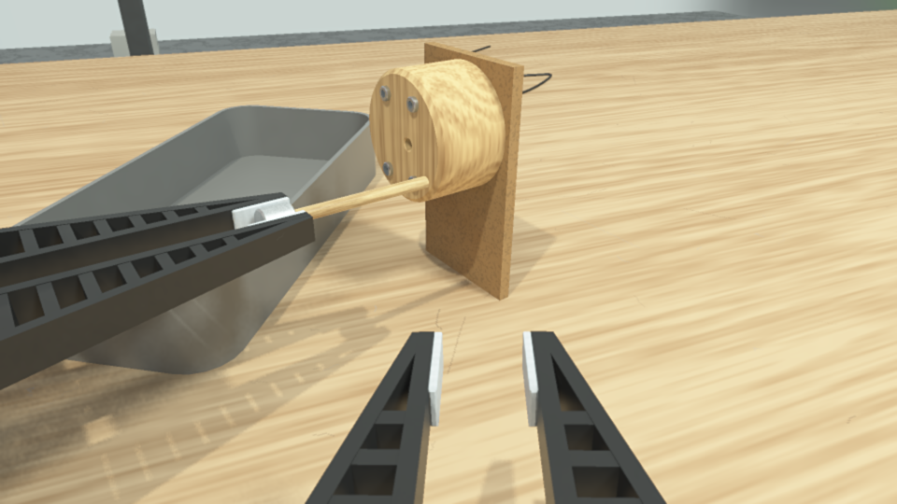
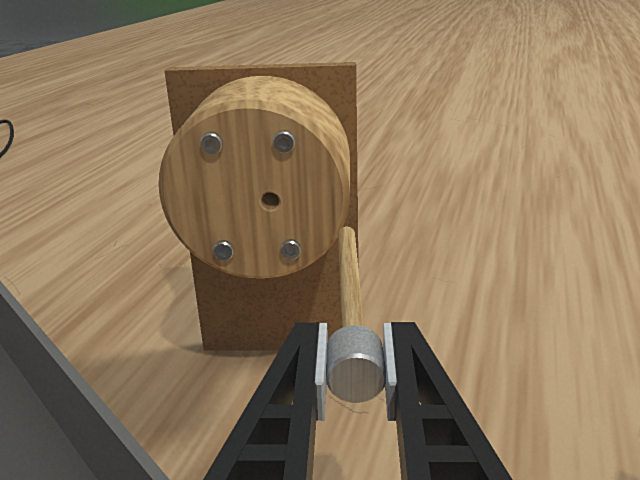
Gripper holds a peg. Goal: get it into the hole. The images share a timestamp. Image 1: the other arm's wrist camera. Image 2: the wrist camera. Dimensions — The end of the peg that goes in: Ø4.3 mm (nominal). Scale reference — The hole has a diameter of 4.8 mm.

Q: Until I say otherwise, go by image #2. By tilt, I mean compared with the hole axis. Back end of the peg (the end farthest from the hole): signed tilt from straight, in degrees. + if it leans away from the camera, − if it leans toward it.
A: -2°

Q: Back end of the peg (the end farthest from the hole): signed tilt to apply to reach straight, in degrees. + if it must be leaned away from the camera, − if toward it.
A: 2°

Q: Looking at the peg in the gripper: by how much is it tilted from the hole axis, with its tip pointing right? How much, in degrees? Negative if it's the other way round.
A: -2

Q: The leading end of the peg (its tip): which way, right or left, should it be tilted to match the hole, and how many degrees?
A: Right, 2°

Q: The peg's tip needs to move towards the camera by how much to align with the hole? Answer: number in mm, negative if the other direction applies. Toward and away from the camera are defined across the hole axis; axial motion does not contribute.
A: 3

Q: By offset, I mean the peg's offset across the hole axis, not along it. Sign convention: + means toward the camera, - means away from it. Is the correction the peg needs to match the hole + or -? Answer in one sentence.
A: The correction is +.

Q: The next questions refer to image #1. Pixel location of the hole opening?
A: (407, 144)

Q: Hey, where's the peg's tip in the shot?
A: (425, 182)

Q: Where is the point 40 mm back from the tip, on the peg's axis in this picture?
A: (323, 209)

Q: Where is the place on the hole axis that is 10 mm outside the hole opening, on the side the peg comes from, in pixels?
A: (384, 149)

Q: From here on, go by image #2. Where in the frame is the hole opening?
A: (269, 201)

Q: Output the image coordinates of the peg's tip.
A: (346, 233)

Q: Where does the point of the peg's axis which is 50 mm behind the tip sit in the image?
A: (354, 345)

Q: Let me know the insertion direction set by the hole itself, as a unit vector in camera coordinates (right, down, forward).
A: [0.04, -0.44, 0.90]

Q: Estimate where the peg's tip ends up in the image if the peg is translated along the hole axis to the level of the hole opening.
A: (346, 224)

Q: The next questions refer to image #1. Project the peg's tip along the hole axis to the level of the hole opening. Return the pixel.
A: (439, 178)

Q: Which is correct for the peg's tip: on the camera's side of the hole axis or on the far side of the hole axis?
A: camera's side

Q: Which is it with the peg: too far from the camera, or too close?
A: Too close to the camera, 15 mm.
